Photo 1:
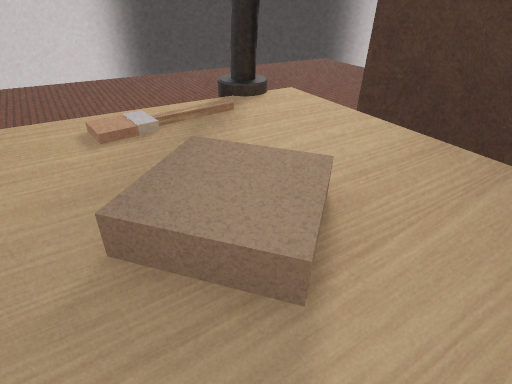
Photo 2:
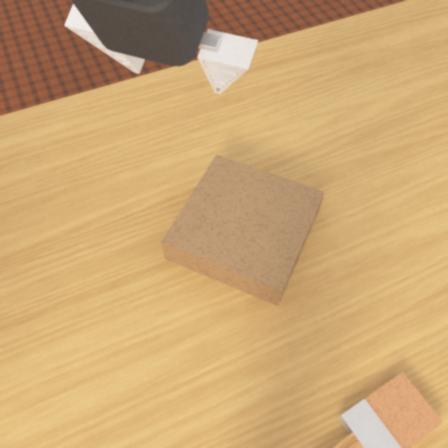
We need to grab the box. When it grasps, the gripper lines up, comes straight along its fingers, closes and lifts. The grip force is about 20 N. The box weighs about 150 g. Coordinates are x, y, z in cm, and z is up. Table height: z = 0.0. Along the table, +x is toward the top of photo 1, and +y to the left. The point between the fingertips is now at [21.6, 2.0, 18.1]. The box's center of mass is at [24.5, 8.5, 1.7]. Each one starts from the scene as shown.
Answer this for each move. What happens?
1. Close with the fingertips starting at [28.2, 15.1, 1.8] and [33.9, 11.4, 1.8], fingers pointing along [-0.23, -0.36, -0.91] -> It slips out as the fingers close.
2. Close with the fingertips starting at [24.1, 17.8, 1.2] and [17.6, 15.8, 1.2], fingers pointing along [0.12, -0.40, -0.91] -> It slips out as the fingers close.
